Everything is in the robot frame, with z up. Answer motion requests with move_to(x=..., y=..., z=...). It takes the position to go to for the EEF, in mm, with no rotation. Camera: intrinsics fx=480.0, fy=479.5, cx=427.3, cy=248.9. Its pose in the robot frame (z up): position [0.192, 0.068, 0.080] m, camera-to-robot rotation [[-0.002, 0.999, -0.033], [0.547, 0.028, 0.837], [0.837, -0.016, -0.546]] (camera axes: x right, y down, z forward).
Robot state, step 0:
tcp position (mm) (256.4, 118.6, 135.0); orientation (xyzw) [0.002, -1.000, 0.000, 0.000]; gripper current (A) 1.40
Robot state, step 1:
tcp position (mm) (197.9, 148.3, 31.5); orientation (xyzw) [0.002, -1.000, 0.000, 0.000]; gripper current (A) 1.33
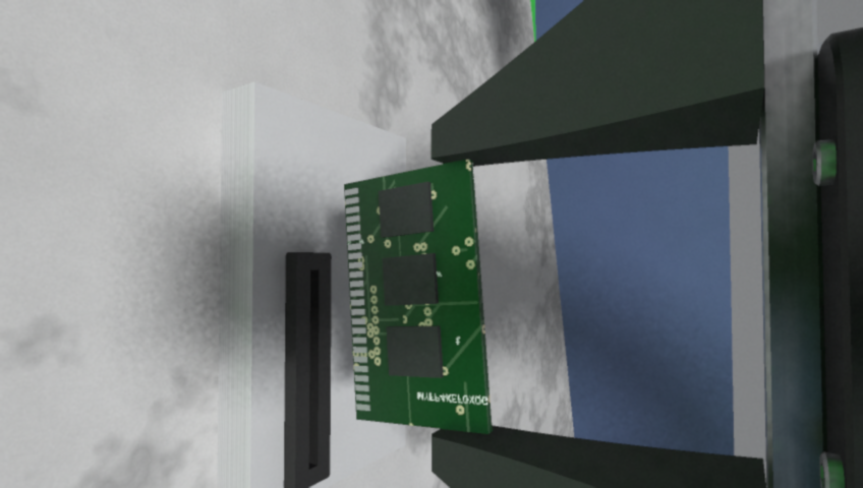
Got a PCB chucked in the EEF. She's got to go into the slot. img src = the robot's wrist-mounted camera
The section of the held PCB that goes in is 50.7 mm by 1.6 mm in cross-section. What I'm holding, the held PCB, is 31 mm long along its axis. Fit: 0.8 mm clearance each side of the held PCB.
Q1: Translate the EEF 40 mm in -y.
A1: move_to(x=197.9, y=108.3, z=31.5)

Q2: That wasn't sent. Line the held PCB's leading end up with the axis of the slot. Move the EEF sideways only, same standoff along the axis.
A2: move_to(x=217.8, y=160.8, z=31.5)

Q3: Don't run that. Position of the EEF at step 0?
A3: (256.4, 118.6, 135.0)
